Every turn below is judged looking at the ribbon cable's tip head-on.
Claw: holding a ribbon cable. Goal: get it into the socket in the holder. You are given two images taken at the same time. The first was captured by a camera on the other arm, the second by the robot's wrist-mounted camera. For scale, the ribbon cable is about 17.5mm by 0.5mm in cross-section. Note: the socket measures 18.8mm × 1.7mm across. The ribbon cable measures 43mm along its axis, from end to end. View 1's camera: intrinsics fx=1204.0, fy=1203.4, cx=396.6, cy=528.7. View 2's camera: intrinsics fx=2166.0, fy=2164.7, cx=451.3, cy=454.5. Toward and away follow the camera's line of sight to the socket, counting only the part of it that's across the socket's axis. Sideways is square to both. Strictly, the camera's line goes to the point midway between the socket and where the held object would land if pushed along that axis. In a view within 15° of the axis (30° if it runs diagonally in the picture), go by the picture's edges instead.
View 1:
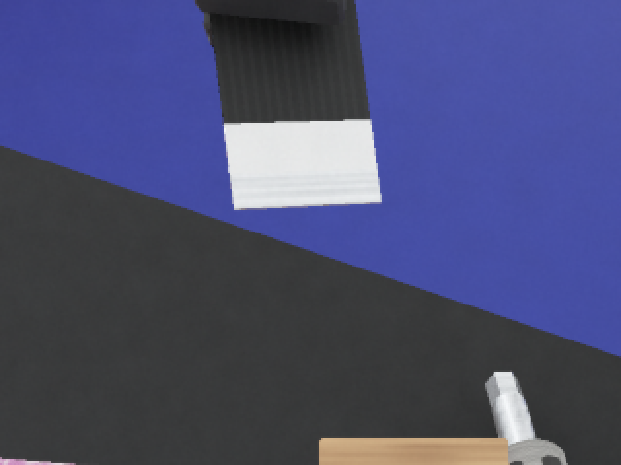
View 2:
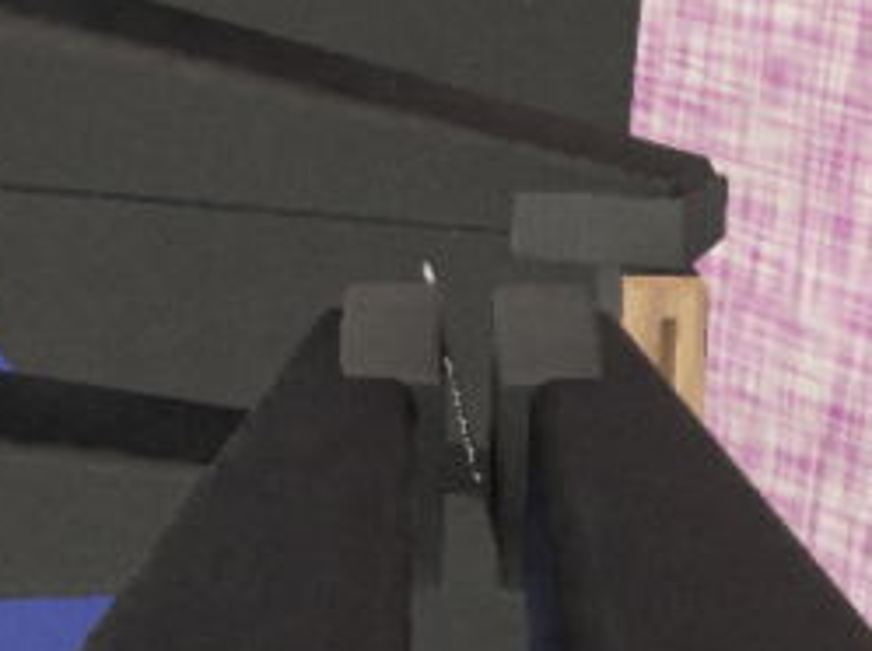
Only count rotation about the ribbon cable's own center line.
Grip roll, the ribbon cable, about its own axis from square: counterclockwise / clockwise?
clockwise
